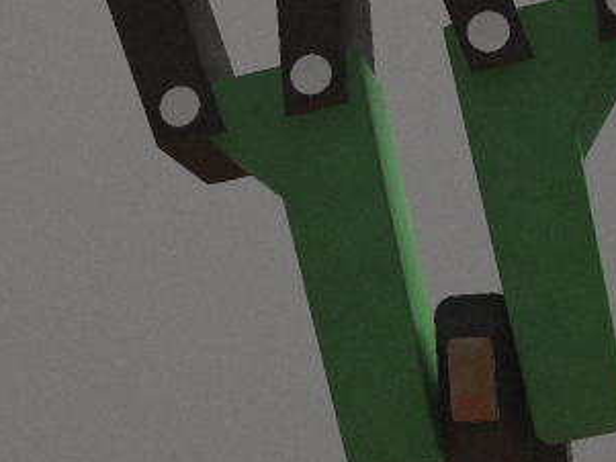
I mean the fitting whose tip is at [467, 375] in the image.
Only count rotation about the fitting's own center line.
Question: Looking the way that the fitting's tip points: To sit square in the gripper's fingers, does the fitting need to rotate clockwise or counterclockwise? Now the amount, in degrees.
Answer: clockwise, 8.2 deg

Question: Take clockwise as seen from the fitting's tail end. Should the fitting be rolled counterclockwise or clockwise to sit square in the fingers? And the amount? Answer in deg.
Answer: clockwise, 8.2 deg

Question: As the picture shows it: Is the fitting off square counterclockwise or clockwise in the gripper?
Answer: clockwise

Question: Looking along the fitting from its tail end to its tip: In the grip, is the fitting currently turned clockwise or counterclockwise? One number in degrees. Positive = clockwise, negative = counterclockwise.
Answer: -8.2
